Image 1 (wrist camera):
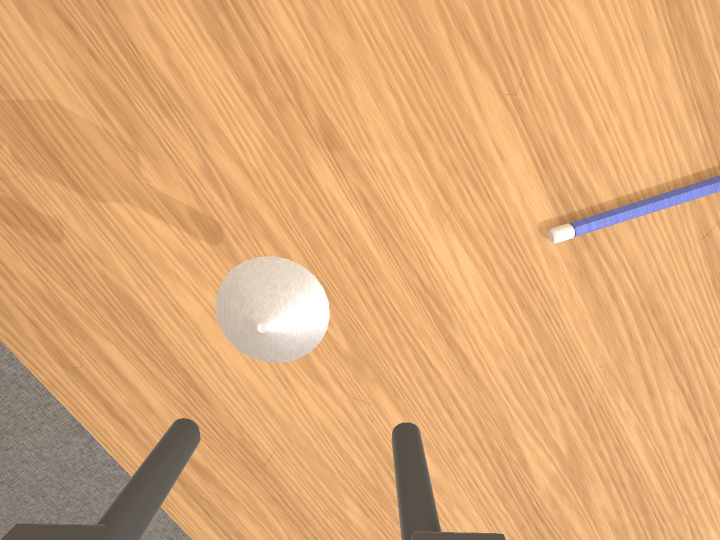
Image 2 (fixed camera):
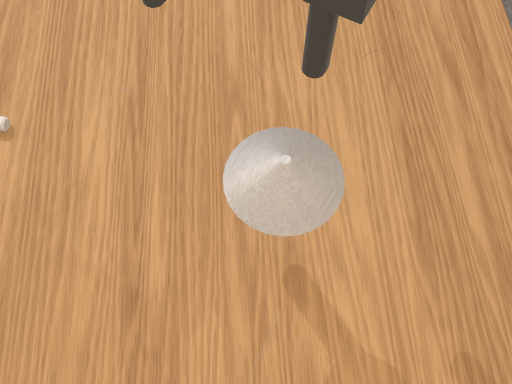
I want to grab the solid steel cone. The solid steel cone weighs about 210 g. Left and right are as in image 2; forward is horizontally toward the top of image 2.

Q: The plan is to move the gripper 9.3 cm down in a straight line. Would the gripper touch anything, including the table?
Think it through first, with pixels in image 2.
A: Path of the gripper's tip: [232, 30] to [239, 149]
Height above the table: 9.2 cm to -0.2 cm
After 7.0 cm, a finger hits the solid steel cone at [291, 158].
Answer: Yes
